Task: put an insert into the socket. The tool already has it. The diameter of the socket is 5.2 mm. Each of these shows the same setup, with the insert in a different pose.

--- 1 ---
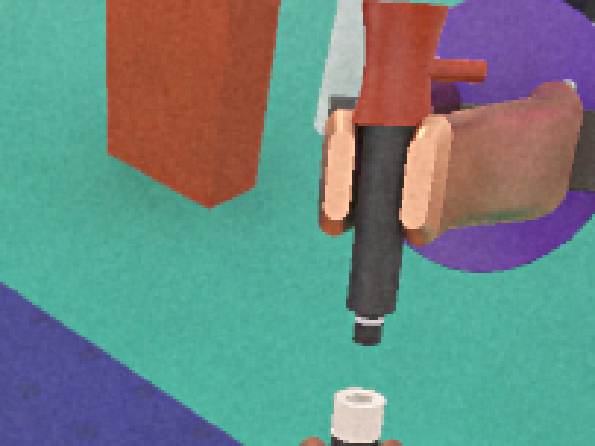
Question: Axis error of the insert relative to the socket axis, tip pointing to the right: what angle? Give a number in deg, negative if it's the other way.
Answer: 0
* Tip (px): (366, 342)
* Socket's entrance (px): (359, 398)
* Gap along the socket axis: 10.2 mm

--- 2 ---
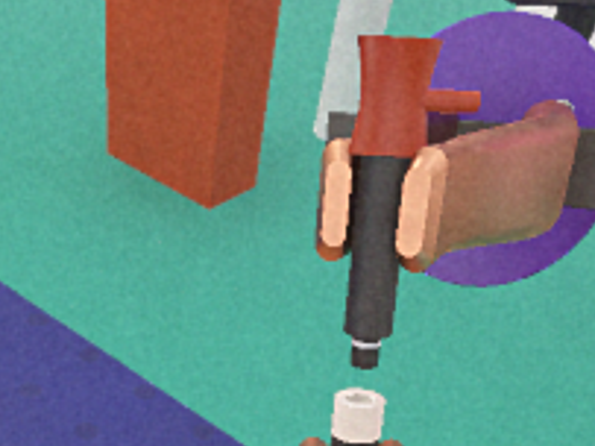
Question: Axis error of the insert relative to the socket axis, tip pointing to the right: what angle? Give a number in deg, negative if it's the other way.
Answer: 0
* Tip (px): (363, 364)
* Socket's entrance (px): (359, 398)
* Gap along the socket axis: 6.2 mm

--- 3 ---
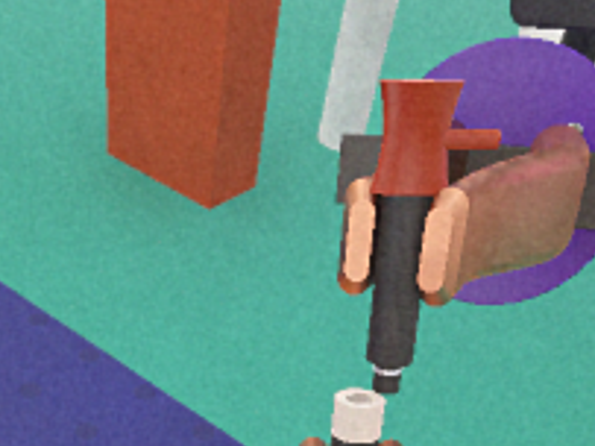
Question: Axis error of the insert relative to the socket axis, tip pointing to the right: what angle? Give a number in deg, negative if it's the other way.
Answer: 1
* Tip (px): (385, 389)
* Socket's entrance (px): (359, 398)
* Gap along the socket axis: 1.0 mm

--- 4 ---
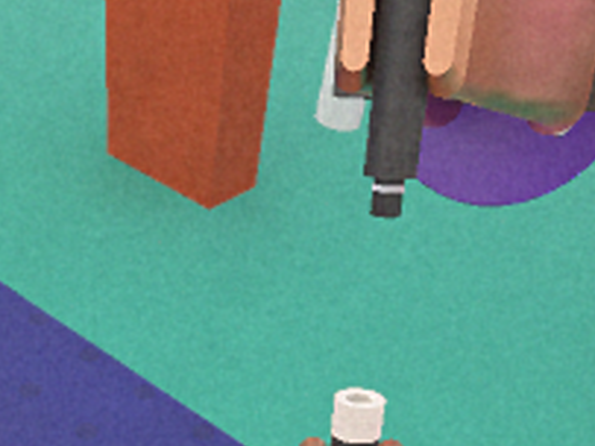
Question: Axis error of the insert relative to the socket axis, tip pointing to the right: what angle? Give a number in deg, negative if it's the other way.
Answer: 0
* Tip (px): (385, 215)
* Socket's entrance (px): (359, 398)
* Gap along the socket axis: 30.5 mm

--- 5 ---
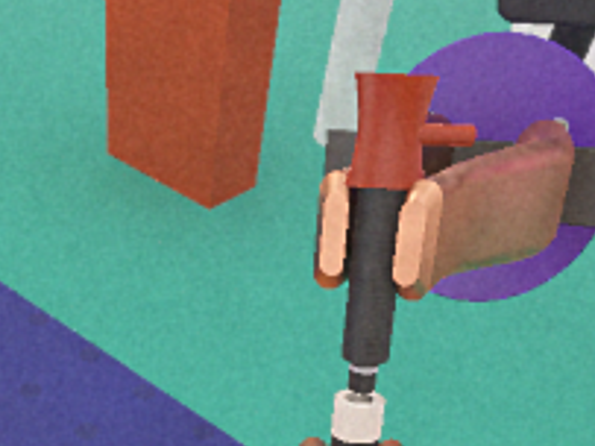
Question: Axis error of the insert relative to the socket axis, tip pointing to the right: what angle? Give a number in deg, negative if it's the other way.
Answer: 0
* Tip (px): (361, 389)
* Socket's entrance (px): (359, 398)
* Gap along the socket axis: 1.7 mm

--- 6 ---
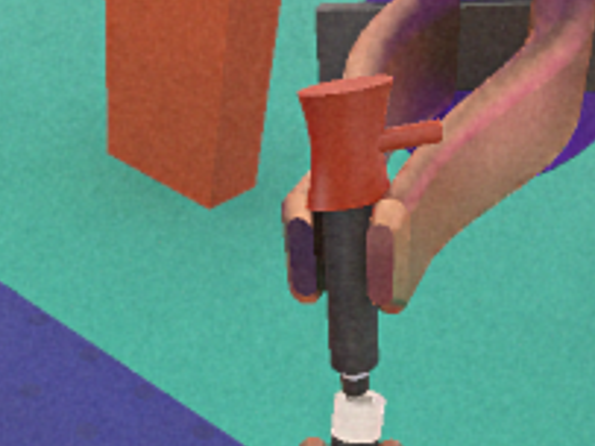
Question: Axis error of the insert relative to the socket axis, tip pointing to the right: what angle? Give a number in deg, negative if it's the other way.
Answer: 7
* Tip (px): (355, 388)
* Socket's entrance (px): (359, 398)
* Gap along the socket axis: 2.2 mm

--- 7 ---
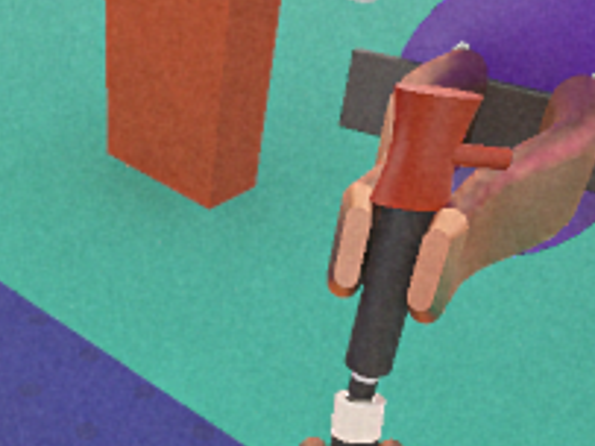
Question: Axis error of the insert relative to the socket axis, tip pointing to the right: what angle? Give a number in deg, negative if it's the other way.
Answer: -7
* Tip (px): (360, 393)
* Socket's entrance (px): (359, 398)
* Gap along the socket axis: 0.9 mm
